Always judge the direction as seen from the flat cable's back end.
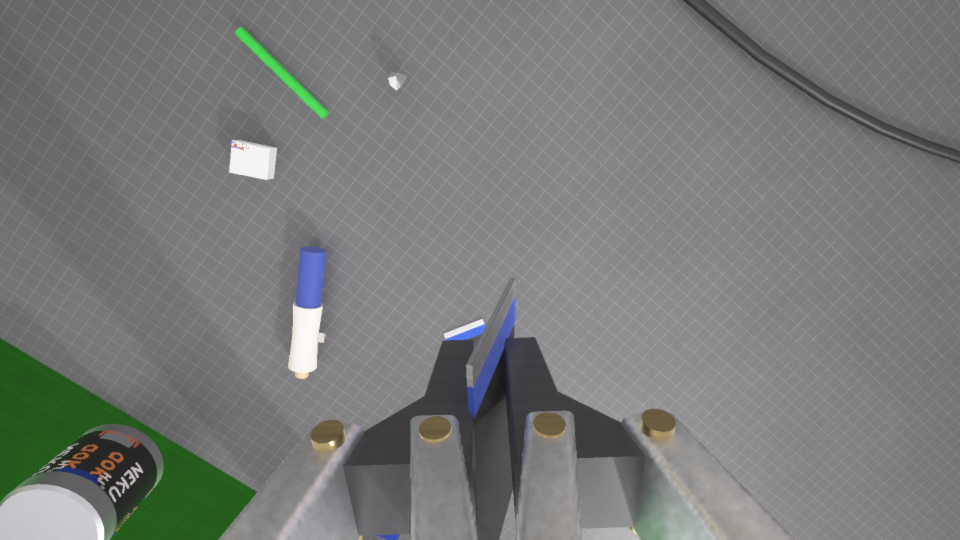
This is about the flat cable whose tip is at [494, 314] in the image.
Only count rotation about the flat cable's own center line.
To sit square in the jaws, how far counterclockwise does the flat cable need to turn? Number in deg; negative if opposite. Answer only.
-17
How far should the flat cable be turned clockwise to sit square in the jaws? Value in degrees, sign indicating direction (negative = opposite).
17
